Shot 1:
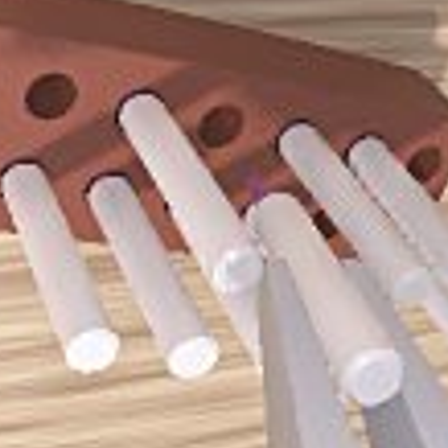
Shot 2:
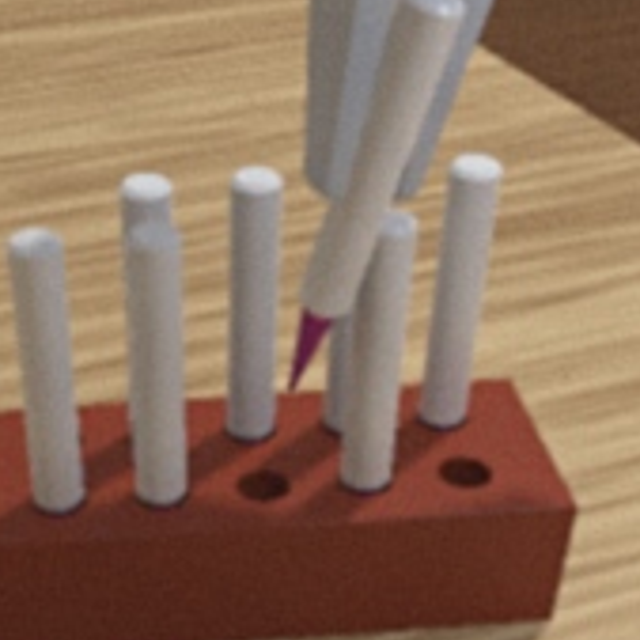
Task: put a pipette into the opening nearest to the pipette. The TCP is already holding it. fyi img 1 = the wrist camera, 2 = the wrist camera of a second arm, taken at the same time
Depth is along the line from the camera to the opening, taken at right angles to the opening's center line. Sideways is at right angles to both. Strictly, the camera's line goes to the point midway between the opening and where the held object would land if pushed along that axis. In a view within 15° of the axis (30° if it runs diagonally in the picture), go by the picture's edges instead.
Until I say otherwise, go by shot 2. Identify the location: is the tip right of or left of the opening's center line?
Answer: right
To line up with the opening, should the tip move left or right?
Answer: left
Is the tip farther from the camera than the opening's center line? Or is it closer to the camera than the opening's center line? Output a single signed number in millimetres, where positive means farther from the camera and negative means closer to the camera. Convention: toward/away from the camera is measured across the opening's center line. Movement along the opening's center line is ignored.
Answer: -0.9
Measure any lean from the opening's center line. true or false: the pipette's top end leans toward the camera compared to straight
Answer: true
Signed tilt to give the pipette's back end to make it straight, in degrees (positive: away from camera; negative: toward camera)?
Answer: +5°
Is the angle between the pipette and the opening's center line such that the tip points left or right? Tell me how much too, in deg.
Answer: left, 14 degrees
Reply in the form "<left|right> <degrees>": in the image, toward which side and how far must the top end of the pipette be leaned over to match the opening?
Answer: left 14
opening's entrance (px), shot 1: (221, 126)
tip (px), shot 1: (250, 174)
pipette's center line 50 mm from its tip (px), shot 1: (335, 313)
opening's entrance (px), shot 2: (263, 486)
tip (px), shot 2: (290, 389)
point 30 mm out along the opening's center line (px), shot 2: (268, 339)
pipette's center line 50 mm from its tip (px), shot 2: (391, 115)
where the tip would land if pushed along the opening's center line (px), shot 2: (286, 489)
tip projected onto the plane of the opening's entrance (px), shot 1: (207, 116)
